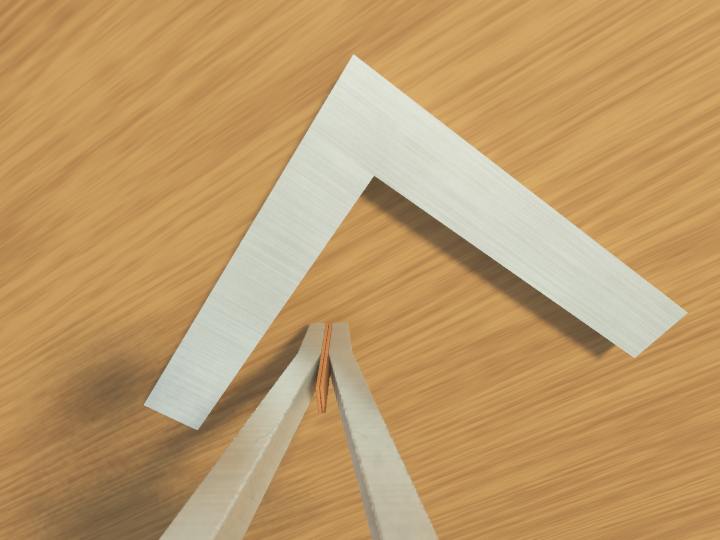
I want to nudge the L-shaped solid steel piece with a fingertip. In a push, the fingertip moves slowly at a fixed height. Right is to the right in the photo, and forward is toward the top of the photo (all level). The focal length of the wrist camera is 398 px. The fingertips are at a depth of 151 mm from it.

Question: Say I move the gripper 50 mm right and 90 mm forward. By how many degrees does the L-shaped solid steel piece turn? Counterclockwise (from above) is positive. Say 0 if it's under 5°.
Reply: 0

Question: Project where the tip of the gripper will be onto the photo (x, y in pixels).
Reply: (494, 68)
